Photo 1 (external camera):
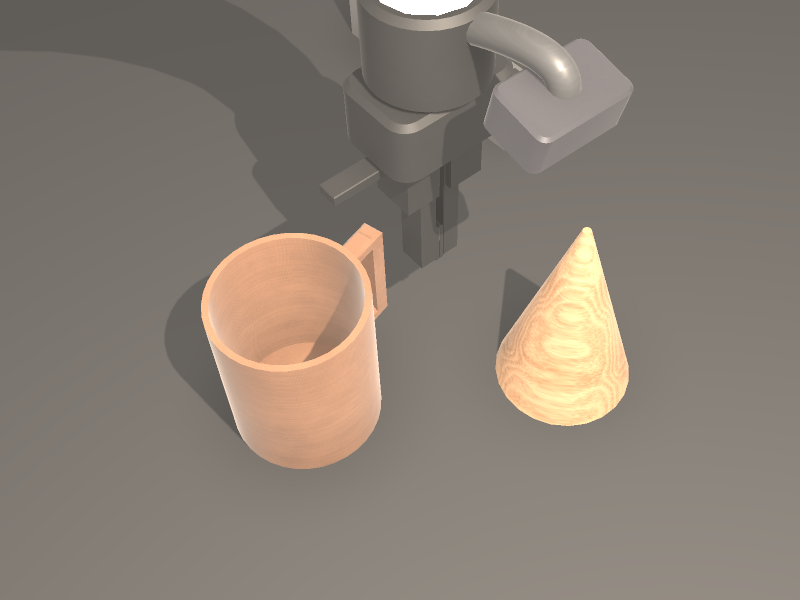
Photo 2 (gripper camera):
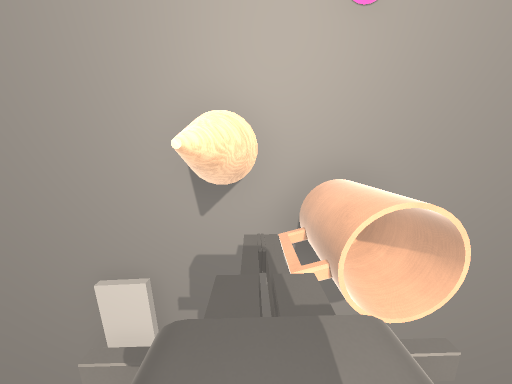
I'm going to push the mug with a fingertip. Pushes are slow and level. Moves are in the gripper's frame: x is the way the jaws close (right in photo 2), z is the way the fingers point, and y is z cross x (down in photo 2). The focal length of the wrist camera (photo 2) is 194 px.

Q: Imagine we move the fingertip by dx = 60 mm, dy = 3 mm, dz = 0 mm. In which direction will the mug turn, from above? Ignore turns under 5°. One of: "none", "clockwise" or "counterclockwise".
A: none

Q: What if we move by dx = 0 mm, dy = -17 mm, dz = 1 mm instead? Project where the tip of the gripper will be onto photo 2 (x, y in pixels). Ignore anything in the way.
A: [260, 221]

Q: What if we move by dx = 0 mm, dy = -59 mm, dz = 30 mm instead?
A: [258, 164]

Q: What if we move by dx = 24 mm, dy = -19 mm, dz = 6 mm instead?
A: [290, 217]

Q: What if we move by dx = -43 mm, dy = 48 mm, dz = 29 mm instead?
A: [214, 276]
